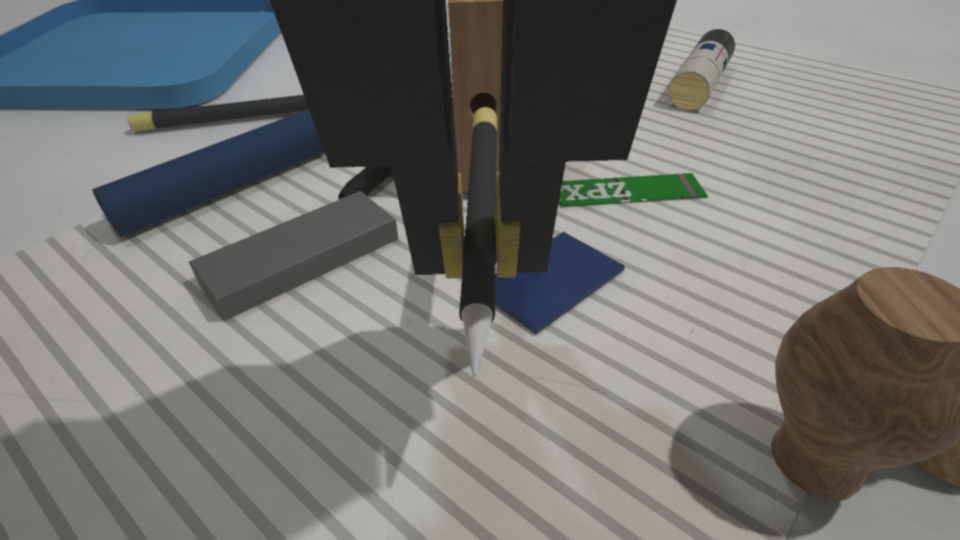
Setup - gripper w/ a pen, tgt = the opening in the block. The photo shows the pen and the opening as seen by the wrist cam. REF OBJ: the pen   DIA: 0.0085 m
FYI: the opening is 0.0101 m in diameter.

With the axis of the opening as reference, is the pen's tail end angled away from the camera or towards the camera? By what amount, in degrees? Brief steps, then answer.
Leading end at [485, 117]
50 mm back along its center line: [482, 191]
If it were straight, that would be at [488, 191]
The difference has a component of 0.5 px towards the camera
At about 2.84 px/mm, that's 0.5 / 2.84 = 0.2 mm
Its tail end leans asin(0.2 / 50) = 0° that way
Final answer: 0°

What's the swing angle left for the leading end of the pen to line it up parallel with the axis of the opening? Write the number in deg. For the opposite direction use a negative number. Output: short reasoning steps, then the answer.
Leading end at [485, 117]
50 mm back along its center line: [482, 191]
If it were straight, that would be at [488, 191]
The difference has a component of 6.5 px left
At about 3.34 px/mm, that's 6.5 / 3.34 = 1.9 mm
Its tail end leans asin(1.9 / 50) = 2° that way, so its leading end points right
Final answer: 2

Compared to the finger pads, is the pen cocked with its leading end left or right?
Right

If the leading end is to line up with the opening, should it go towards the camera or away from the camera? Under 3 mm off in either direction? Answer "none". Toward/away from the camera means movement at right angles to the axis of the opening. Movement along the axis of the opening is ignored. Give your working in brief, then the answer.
Leading end at [485, 117], opening at [483, 106]
Gap along the axis ≈ 9.6 mm
Pushed straight in, it lands at [484, 105]
Its miss has a component of 0.0 px towards the camera
Scale that way ≈ 2.52 px/mm
Offset = 0.0 / 2.52 = 0.0 mm
Final answer: none

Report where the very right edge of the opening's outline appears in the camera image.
[496, 105]

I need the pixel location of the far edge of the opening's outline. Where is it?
[483, 118]

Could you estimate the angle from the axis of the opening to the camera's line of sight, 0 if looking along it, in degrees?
24°

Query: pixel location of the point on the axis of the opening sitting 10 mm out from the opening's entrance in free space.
[483, 117]

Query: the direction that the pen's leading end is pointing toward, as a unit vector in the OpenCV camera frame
[0.03, -0.65, 0.76]
